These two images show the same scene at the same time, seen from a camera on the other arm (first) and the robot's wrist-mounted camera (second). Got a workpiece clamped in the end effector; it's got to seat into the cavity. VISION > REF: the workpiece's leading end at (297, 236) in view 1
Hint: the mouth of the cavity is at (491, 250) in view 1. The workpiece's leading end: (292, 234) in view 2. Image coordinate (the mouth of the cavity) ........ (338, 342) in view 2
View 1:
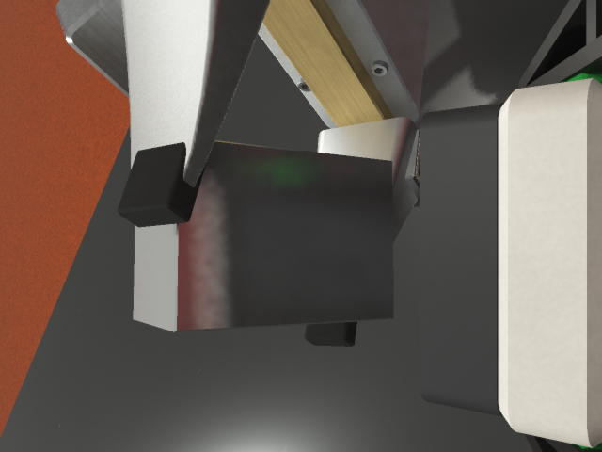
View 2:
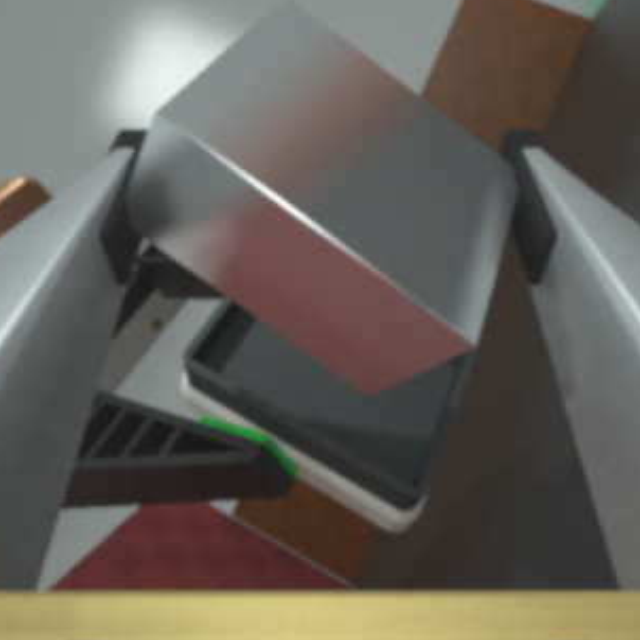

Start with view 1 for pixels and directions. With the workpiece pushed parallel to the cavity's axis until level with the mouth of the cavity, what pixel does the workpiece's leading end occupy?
(464, 238)
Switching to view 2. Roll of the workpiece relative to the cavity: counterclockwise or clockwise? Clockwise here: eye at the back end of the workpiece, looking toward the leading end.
Counterclockwise
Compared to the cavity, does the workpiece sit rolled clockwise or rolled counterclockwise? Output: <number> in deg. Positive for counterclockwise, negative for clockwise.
2.6
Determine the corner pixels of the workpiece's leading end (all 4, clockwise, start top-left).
(232, 101), (428, 246), (367, 397), (117, 218)
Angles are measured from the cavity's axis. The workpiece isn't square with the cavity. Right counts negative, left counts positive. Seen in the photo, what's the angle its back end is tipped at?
-21.3°
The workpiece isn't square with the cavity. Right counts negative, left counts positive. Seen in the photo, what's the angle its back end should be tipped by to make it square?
21.3°
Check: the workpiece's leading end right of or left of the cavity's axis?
Left
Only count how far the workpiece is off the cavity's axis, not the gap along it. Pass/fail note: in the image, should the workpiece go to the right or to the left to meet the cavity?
To the right
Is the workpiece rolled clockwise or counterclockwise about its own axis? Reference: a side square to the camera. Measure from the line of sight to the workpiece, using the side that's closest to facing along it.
Counterclockwise
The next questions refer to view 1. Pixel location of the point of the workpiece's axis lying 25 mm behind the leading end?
(243, 240)
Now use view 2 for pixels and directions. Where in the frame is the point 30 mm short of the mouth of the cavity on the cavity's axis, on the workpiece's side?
(356, 268)
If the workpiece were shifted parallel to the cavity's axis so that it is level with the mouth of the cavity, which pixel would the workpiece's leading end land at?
(285, 325)
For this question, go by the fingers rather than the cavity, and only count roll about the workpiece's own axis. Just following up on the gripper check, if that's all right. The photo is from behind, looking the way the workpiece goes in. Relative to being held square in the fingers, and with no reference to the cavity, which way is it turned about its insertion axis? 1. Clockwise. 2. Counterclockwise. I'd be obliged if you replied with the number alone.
1
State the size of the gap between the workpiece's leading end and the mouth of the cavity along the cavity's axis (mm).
34.7 mm
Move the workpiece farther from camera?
No
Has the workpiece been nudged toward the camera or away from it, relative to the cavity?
Away from it
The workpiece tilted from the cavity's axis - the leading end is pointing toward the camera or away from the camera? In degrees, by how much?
Away, 4.6 degrees
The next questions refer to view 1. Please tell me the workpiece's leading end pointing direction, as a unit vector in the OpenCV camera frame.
[0.51, -0.06, -0.86]
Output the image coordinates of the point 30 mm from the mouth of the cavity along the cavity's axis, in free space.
(350, 247)
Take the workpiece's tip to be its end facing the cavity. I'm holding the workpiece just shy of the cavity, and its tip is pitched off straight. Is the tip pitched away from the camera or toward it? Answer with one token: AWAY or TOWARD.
TOWARD
